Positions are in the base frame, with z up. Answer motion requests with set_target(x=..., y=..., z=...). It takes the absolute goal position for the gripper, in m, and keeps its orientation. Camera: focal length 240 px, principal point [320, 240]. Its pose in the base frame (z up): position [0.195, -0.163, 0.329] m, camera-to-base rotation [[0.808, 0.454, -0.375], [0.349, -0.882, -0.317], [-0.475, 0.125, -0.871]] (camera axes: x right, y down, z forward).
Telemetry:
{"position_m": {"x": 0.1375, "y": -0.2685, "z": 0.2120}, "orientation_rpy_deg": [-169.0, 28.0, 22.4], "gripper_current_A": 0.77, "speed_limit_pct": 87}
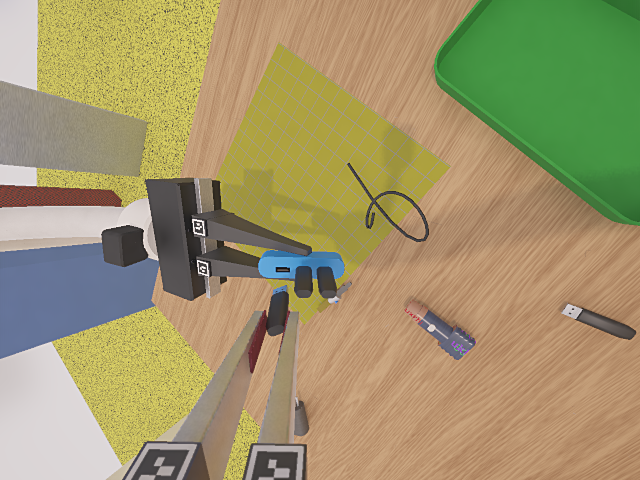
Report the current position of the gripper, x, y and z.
{"x": 0.1375, "y": -0.2685, "z": 0.2120}

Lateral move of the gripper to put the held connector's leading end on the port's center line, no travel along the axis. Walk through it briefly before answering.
Now at {"x": 0.1375, "y": -0.2685, "z": 0.2120}
Move by {"x": -0.0026, "y": 0.0091, "z": 0.0012}
x: 0.1375 - 0.0026 = 0.1349
y: -0.2685 + 0.0091 = -0.2594
z: 0.2120 + 0.0012 = 0.2132
Final answer: set_target(x=0.1349, y=-0.2594, z=0.2132)

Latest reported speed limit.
87%
